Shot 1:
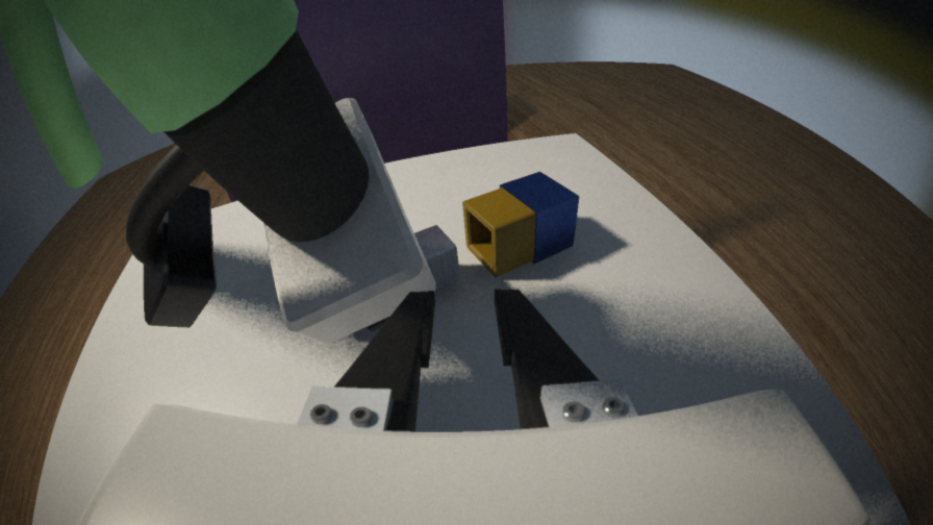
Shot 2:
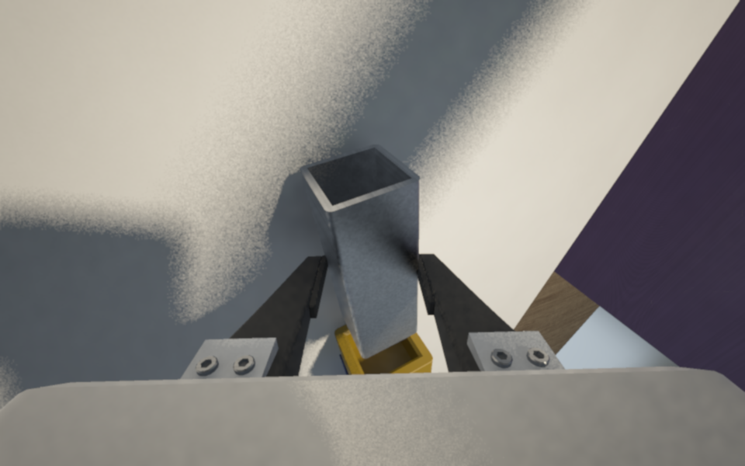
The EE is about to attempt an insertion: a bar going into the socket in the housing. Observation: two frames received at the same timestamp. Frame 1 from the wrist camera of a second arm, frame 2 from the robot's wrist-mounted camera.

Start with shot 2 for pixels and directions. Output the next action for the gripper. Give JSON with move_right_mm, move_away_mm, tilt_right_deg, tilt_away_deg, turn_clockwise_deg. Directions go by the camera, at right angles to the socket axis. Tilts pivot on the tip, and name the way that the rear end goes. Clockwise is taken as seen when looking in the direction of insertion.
{"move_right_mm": 0.0, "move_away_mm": -0.1, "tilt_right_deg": 0, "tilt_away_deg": 0, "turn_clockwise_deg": 0}
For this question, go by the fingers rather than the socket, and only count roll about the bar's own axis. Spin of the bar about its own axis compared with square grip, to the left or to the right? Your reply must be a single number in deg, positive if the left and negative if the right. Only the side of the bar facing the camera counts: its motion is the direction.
-25
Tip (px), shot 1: [448, 251]
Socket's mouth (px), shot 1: [479, 239]
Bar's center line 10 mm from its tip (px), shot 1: [434, 257]
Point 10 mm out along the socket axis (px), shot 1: [466, 244]
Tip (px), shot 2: [377, 320]
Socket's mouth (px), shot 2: [381, 344]
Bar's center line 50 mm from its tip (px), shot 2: [367, 251]
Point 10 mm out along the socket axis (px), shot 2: [379, 335]
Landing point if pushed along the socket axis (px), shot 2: [381, 344]
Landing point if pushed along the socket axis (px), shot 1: [479, 239]
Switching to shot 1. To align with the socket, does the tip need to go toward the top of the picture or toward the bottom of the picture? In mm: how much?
Up, 0.1 mm
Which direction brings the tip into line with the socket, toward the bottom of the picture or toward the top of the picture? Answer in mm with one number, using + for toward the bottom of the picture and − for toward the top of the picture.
-0.1
